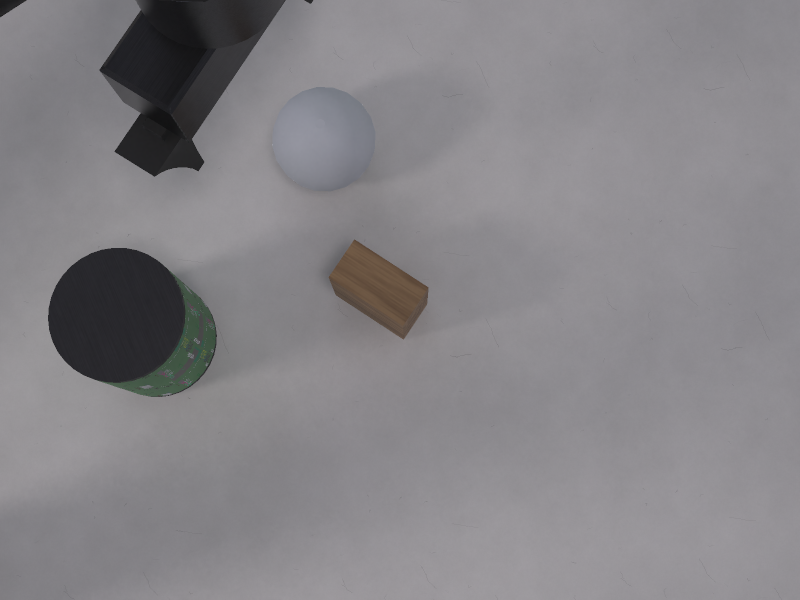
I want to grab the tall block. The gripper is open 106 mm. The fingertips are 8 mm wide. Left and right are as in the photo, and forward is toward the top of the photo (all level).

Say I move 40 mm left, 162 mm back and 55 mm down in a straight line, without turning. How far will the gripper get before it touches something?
About 58 mm
